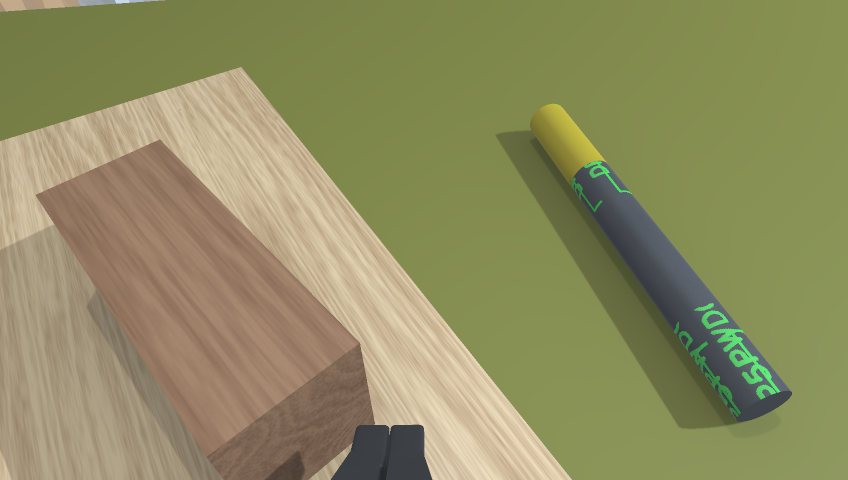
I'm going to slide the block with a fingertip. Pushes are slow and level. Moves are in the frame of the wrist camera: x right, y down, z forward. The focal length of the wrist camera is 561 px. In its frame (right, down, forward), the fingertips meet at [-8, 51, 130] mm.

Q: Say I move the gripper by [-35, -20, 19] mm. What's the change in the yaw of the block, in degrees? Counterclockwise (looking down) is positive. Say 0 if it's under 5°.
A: 0

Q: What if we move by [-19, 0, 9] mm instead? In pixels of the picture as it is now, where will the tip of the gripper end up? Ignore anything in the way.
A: [315, 444]
